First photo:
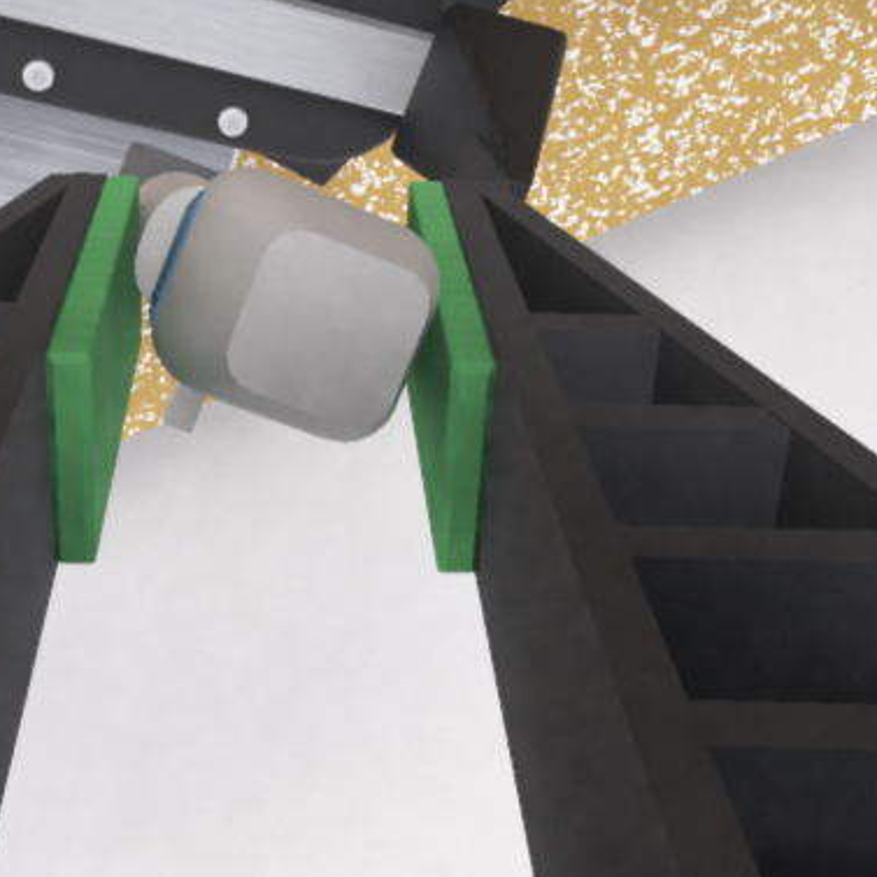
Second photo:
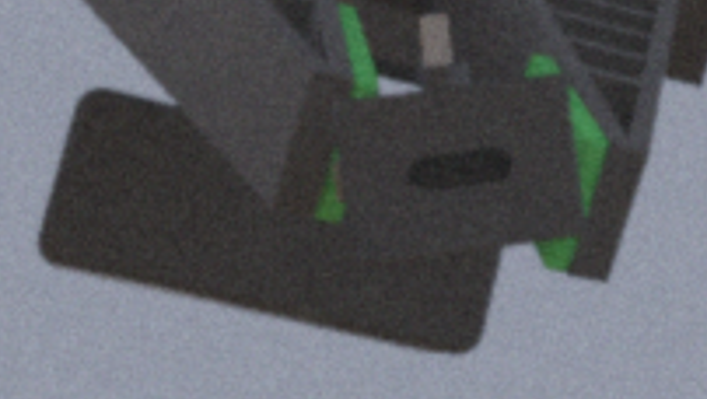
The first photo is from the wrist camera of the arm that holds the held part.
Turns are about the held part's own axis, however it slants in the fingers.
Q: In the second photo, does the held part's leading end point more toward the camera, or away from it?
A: Toward
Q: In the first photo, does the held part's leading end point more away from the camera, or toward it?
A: Away
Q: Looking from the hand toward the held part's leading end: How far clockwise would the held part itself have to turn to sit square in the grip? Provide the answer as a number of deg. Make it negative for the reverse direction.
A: -21
